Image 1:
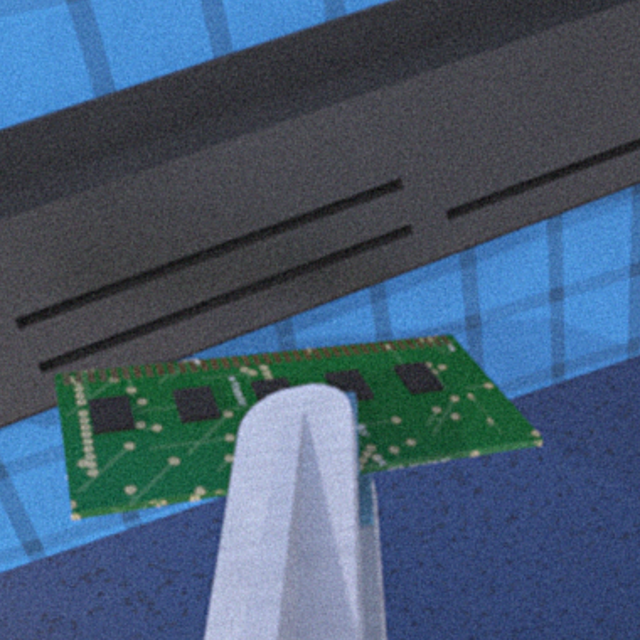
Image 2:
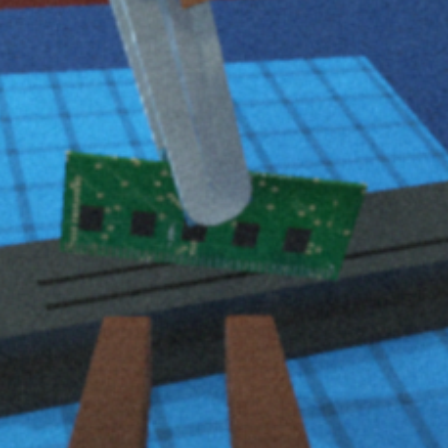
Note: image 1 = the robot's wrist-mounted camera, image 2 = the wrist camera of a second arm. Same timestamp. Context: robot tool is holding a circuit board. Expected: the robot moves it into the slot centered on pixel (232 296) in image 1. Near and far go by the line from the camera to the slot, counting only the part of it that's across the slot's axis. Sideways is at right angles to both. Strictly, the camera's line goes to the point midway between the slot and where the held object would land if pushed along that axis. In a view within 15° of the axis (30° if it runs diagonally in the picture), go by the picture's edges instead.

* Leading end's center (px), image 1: (269, 354)
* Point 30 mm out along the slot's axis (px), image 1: (268, 371)
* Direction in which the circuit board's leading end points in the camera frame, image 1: [-0.33, -0.50, 0.80]
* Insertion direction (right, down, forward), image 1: [-0.29, -0.43, 0.85]
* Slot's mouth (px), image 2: (178, 285)
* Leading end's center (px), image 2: (199, 264)
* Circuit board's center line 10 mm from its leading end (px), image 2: (204, 238)
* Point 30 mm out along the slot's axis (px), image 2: (187, 203)
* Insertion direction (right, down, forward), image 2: [-0.08, 0.81, 0.59]
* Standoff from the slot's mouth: 13.6 mm
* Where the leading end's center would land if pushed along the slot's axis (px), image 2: (194, 300)
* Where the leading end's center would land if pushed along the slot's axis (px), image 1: (253, 322)
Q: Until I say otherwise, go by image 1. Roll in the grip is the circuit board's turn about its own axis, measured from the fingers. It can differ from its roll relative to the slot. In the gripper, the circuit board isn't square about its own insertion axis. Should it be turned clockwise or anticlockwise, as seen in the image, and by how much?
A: anticlockwise, 20°
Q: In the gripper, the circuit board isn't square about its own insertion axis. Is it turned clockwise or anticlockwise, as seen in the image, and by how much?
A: clockwise, 20°
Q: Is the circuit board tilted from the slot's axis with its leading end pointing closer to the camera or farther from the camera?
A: Closer
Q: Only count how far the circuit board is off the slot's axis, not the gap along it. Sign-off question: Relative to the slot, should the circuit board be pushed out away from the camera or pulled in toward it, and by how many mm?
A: In toward the camera, 7.7 mm
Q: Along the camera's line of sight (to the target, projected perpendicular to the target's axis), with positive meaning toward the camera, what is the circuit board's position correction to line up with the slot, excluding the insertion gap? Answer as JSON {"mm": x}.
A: {"mm": 7.7}
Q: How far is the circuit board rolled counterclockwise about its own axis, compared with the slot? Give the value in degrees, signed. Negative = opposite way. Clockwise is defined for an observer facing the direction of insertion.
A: -20
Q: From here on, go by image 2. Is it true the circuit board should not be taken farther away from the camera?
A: No
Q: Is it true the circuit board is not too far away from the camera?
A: Yes
